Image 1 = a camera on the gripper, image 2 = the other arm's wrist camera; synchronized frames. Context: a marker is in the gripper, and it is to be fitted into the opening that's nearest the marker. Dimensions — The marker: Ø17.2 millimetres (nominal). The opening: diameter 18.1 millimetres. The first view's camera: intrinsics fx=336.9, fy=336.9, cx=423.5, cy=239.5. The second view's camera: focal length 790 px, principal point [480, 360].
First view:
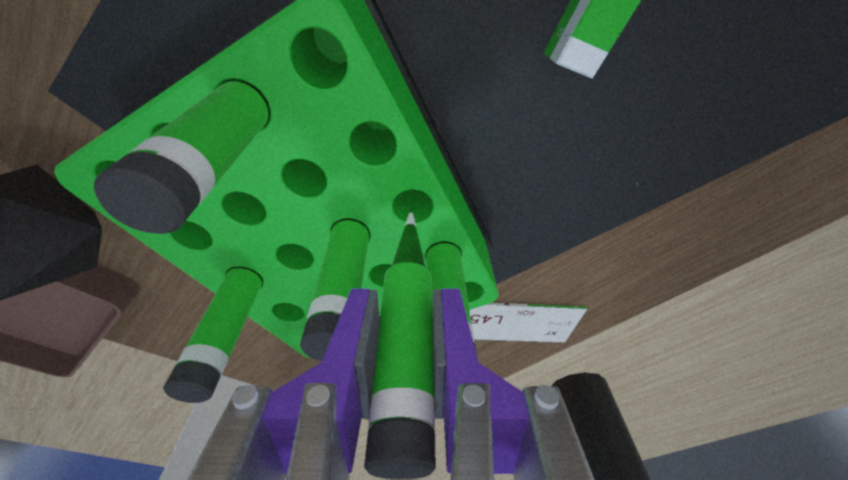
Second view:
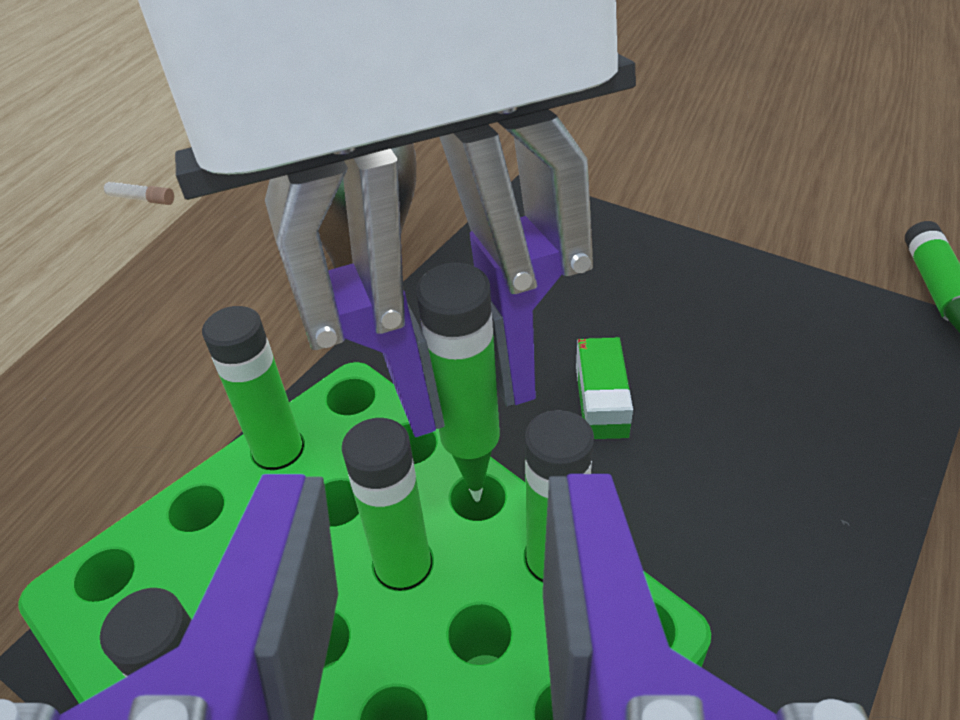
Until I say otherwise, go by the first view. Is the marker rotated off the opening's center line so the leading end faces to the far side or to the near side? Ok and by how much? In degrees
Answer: near side, 3 deg

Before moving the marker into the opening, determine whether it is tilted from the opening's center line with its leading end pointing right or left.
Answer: right

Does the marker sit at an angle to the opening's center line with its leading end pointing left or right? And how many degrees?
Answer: right, 2 deg

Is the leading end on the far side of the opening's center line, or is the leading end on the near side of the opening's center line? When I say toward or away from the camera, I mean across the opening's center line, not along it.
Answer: far side
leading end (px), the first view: [411, 214]
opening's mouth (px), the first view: [412, 207]
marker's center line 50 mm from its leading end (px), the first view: [406, 310]
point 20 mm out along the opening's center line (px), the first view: [413, 237]
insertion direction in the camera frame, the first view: [-0.03, -0.66, 0.75]
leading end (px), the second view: [477, 499]
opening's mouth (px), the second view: [477, 496]
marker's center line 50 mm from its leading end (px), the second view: [466, 404]
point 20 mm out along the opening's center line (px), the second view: [474, 459]
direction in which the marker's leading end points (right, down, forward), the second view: [0.06, 0.65, 0.76]
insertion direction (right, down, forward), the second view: [0.05, 0.70, 0.72]
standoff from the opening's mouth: 2 mm
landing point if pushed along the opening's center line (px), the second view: [477, 502]
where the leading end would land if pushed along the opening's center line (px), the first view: [411, 211]
